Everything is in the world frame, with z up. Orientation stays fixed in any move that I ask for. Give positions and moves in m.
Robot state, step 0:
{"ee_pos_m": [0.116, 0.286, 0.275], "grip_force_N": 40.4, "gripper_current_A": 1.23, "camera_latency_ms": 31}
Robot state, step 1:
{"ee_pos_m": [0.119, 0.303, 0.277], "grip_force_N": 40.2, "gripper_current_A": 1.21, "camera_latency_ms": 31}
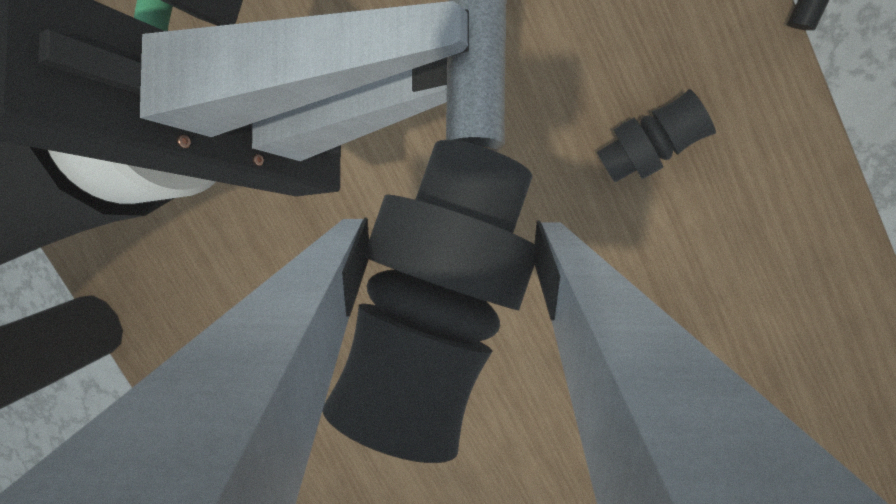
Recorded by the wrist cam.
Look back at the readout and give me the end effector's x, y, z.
[0.119, 0.303, 0.277]
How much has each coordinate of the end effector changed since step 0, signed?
[0.003, 0.017, 0.002]
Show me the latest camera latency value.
31 ms
